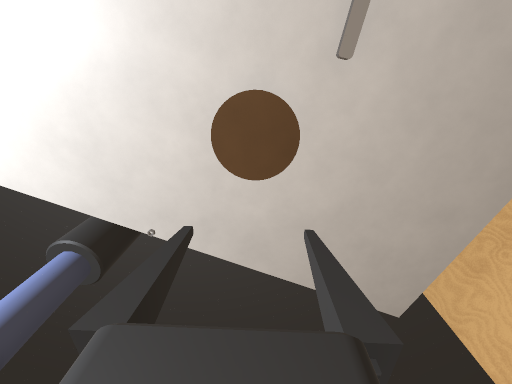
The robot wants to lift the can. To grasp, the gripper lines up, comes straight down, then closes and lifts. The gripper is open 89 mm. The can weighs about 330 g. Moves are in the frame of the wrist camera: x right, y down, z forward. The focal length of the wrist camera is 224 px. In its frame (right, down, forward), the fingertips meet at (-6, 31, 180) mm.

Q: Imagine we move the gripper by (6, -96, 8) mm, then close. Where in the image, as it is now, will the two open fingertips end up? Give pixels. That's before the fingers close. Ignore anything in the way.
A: (203, 114) and (309, 116)

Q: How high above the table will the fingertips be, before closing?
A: 92 mm

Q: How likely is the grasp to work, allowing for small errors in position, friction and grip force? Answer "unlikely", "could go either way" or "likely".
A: likely

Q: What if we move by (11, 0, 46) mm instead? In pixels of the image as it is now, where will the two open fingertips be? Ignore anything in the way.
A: (217, 221) and (305, 224)

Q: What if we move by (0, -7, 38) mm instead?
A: (204, 216) and (296, 218)

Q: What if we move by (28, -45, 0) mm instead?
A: (228, 173) and (339, 176)

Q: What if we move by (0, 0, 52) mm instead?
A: (207, 221) and (293, 223)
